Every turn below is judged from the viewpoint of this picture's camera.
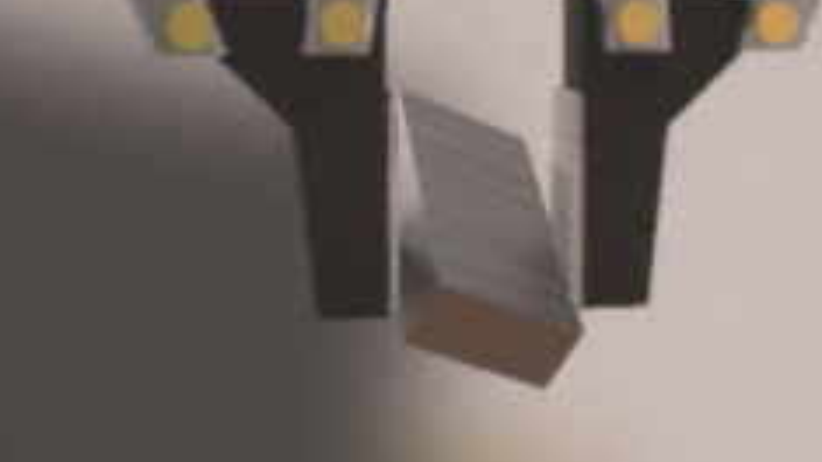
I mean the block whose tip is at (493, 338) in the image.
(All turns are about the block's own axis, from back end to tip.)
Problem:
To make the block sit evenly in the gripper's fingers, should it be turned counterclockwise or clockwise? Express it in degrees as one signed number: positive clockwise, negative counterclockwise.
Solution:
-25
